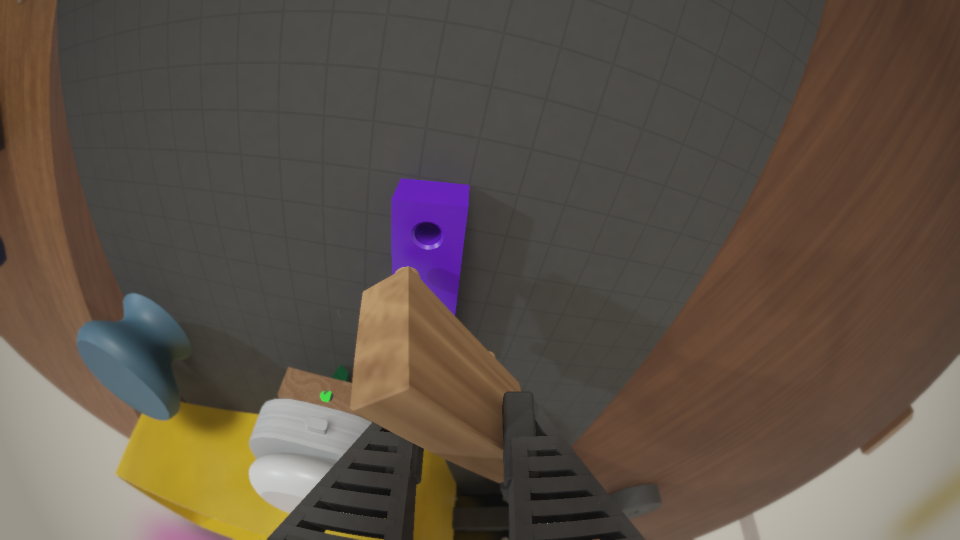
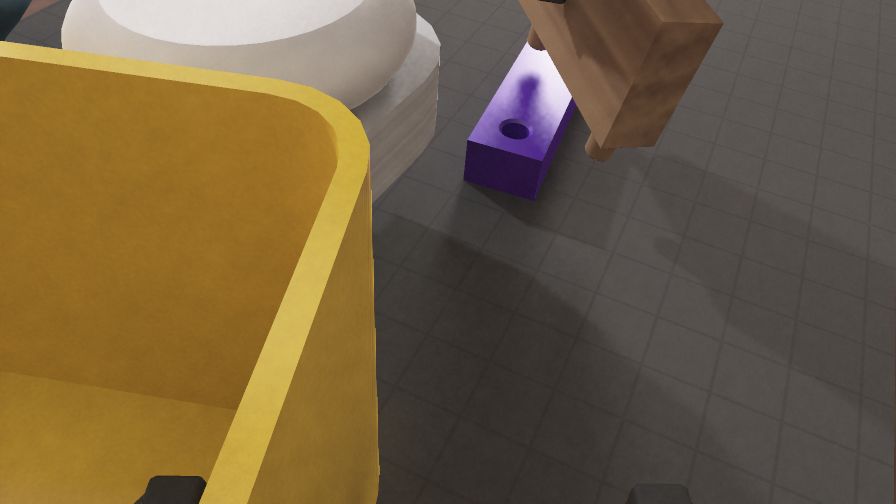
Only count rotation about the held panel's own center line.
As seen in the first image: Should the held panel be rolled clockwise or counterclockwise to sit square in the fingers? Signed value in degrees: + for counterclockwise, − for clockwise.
-29
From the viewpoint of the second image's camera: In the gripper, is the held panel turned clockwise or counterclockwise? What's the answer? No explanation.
Counterclockwise
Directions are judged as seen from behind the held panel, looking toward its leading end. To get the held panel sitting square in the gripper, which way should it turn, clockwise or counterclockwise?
Clockwise
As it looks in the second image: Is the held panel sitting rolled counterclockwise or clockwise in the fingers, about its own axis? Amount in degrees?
Counterclockwise, 29 deg
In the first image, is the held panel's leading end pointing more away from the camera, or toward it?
Away
